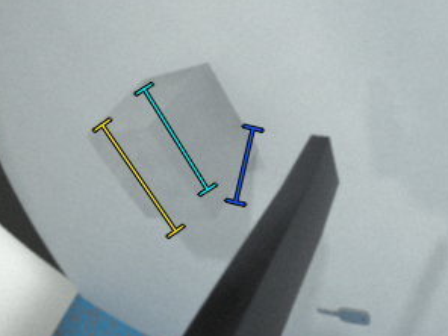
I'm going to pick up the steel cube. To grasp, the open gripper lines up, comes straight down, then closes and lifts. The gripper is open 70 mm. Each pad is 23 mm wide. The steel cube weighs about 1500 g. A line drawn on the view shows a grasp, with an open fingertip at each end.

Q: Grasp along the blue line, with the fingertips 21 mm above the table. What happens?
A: It slips out as the fingers close.
